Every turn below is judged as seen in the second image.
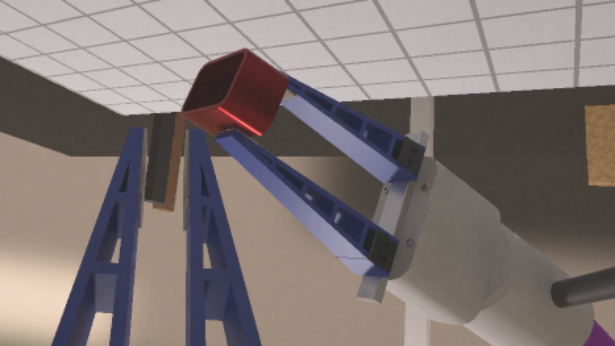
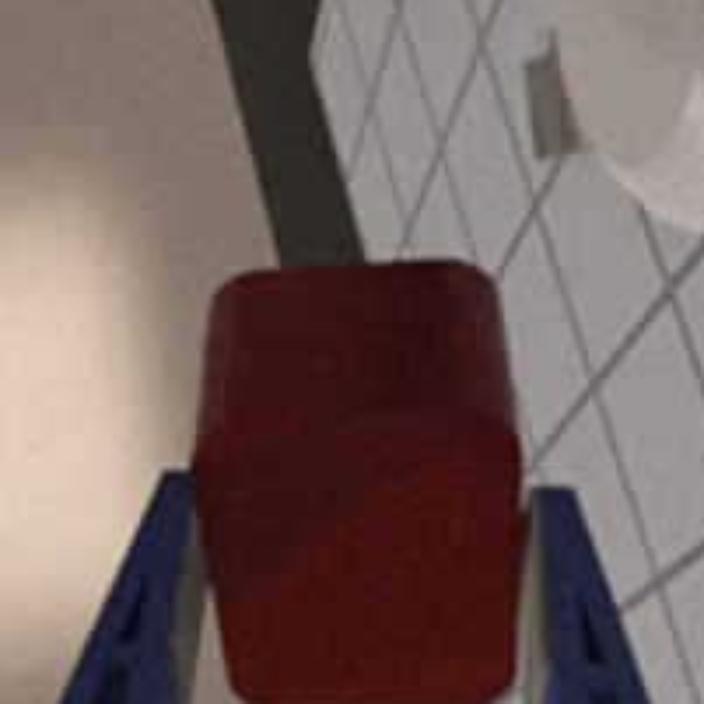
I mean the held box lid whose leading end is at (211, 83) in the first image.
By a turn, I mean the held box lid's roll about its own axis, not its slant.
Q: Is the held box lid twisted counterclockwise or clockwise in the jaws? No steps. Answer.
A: counterclockwise
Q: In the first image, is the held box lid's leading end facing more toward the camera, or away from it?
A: toward
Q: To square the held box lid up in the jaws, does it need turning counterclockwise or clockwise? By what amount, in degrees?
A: clockwise, 5°
